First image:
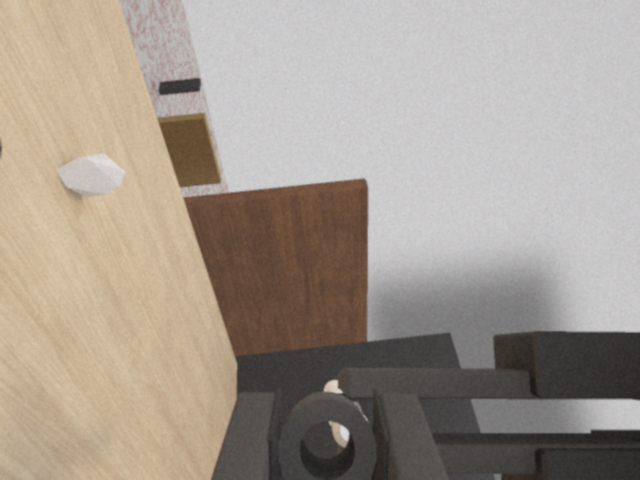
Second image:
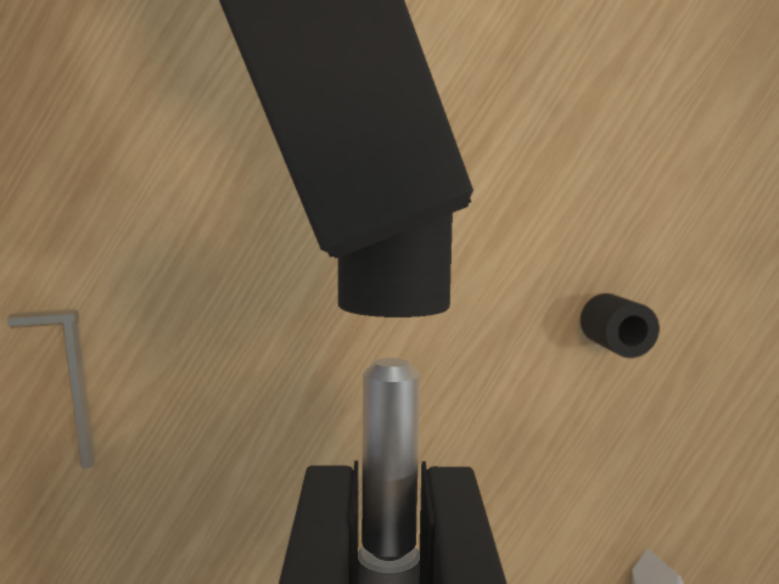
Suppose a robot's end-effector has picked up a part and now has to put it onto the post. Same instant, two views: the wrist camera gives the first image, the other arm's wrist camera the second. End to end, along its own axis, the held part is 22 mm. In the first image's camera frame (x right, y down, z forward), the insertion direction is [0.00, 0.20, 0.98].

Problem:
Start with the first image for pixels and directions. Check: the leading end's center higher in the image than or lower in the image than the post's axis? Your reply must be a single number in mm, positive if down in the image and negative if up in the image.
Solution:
0
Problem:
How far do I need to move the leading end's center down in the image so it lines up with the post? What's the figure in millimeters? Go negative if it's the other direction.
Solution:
0
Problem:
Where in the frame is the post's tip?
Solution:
(351, 430)
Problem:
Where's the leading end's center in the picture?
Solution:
(325, 433)
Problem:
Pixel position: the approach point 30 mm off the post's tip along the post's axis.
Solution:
(361, 452)
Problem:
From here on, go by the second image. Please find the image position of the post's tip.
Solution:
(391, 362)
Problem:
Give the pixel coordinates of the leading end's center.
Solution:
(393, 306)
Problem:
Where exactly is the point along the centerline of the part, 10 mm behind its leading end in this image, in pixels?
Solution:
(394, 247)
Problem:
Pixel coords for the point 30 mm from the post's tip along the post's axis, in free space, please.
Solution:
(394, 172)
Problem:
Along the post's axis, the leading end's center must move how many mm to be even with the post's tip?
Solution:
8 mm
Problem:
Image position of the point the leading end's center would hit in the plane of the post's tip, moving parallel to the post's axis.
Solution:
(393, 352)
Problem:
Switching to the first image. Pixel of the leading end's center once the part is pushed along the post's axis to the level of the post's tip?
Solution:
(325, 428)
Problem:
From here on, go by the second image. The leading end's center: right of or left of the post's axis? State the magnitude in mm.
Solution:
0 mm
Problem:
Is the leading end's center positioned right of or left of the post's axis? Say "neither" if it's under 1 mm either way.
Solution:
neither
